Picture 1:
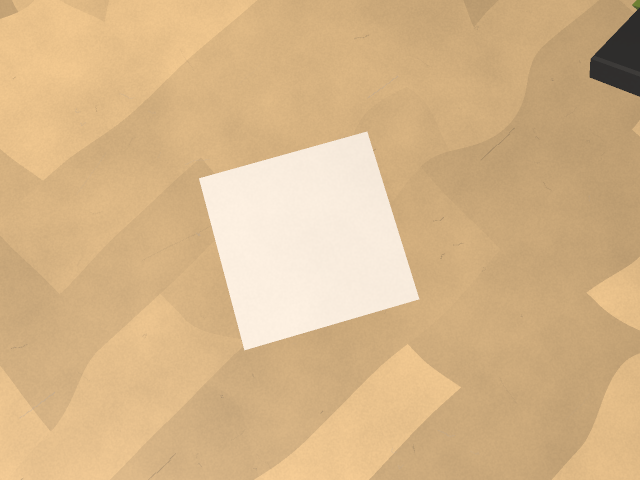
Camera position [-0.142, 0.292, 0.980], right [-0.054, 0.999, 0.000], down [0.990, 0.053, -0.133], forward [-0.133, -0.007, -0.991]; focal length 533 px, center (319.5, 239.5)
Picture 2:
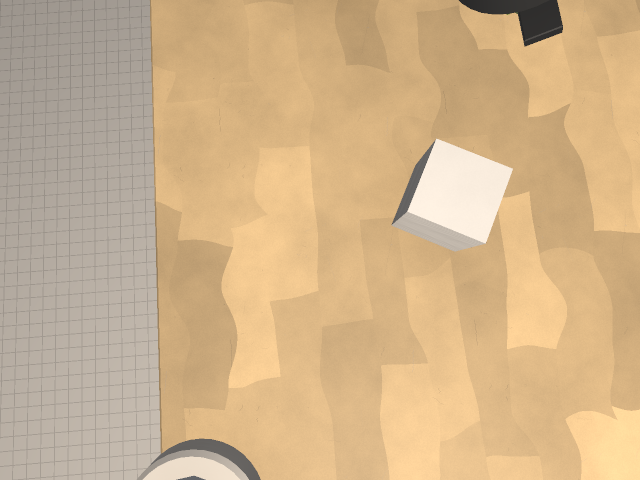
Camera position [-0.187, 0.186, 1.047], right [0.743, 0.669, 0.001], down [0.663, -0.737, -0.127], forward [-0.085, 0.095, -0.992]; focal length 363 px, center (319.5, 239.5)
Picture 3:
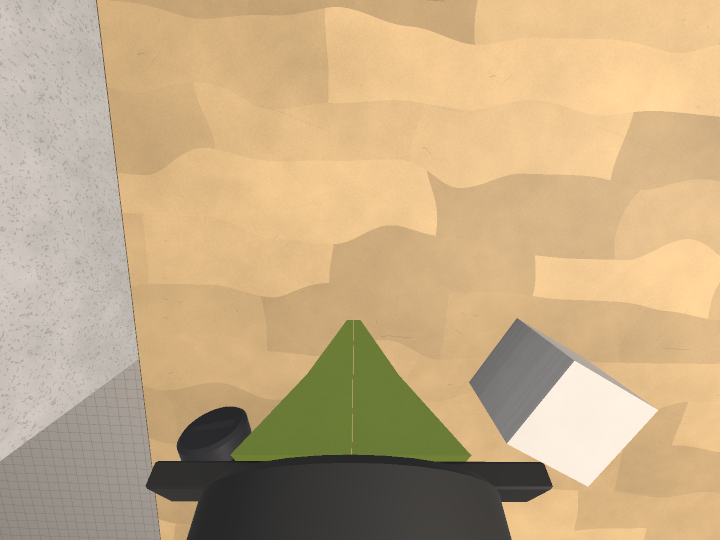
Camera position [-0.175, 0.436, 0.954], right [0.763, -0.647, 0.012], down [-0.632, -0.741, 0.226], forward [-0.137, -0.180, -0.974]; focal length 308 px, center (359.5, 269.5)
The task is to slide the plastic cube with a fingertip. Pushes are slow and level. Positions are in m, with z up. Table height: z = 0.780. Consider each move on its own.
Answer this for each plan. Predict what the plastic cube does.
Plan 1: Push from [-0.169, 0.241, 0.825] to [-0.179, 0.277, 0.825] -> It slides, and turns clockwise by about 25° (seen from above).
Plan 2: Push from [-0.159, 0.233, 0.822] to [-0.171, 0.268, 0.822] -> It slides, and turns clockwise by about 15° (seen from above).
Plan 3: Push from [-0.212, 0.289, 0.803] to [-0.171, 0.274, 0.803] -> It slides, and turns counterclockwise by about 25° (seen from above).
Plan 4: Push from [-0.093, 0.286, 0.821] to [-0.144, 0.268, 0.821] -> It slides, and turns clockwise by about 35° (seen from above).
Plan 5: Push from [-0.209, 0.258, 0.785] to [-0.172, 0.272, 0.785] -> It slides, and turns counterclockwise by about 10° (seen from above).
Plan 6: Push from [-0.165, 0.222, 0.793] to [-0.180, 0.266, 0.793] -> It slides, and turns clockwise by about 15° (seen from above).
